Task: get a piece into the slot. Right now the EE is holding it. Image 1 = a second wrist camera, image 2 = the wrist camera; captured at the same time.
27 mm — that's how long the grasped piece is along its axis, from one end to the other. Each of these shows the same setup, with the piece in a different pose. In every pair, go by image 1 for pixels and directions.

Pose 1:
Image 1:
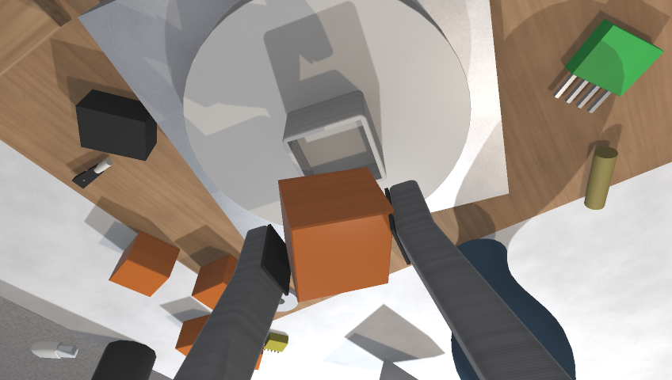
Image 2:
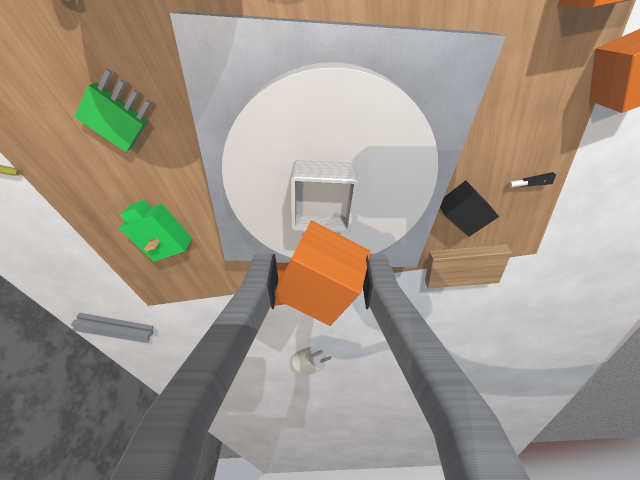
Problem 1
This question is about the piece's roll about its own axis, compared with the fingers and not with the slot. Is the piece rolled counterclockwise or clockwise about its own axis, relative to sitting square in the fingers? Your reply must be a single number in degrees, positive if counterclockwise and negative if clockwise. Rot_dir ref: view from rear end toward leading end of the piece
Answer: -23
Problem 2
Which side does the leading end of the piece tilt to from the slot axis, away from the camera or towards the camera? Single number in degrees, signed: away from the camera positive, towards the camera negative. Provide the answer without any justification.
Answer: 7
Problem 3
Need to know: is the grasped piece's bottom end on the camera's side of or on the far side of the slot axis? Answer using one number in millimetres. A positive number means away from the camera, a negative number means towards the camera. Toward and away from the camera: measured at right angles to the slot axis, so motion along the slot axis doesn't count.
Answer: -4
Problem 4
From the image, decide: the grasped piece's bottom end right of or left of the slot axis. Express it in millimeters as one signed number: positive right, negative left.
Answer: -4
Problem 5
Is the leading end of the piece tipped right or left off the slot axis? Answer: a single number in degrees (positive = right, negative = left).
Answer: -14

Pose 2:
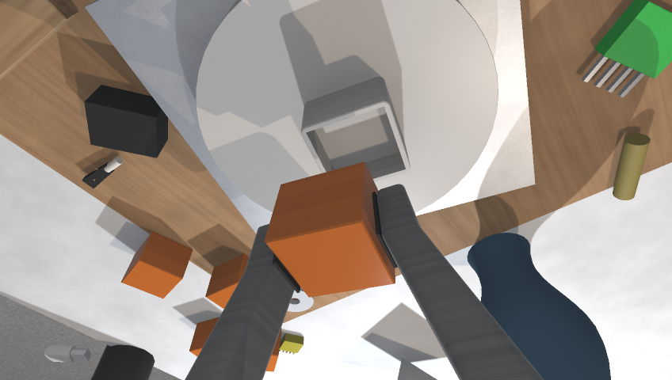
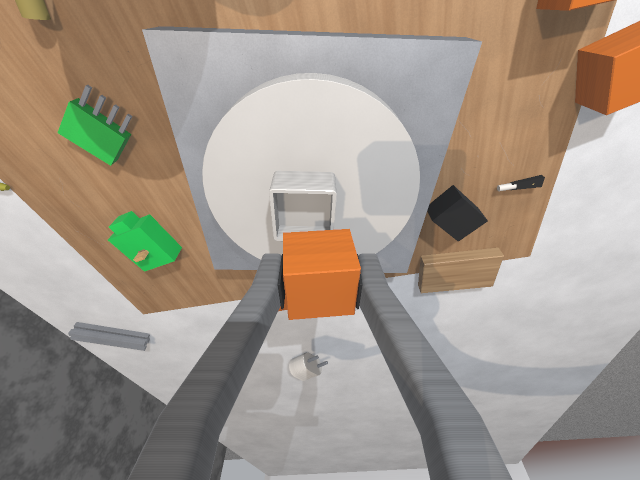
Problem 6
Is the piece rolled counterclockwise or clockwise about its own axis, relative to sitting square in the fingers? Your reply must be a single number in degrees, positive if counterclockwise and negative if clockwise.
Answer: 0
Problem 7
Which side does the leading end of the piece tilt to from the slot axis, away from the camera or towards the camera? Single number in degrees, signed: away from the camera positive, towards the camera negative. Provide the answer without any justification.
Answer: -2
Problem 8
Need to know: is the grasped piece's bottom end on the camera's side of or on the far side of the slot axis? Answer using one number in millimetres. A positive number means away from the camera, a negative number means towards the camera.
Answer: 2
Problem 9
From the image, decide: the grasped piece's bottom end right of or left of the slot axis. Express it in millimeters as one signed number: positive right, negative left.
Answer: -8
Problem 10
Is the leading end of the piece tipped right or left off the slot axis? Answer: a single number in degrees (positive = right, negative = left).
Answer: 5

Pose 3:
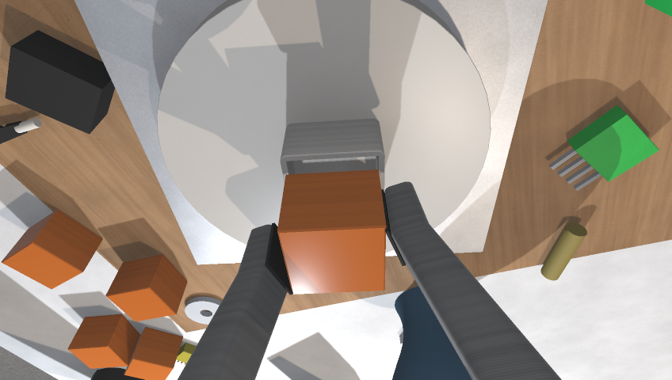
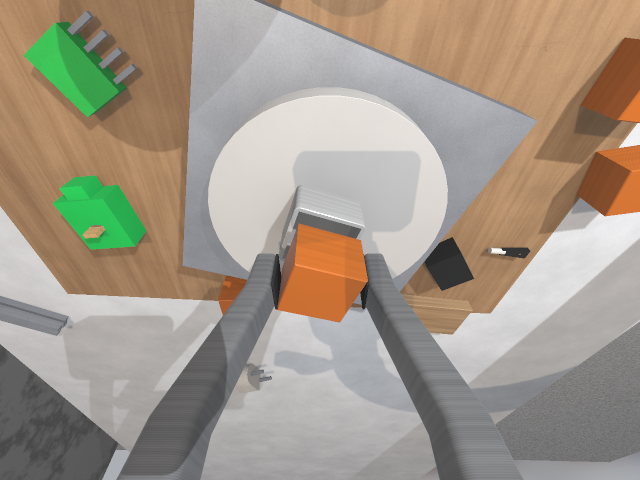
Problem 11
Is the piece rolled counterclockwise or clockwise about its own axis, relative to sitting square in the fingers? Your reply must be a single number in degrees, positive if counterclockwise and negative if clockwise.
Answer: -19
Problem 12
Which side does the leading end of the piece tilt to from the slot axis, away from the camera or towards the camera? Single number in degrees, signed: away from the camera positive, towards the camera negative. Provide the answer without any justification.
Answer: 0
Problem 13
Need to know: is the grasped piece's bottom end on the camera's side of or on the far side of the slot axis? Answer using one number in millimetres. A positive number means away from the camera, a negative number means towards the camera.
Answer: -1
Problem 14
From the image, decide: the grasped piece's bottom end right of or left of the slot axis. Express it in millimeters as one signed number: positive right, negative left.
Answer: 0
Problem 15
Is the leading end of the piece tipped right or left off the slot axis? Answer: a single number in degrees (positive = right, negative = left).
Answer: 0
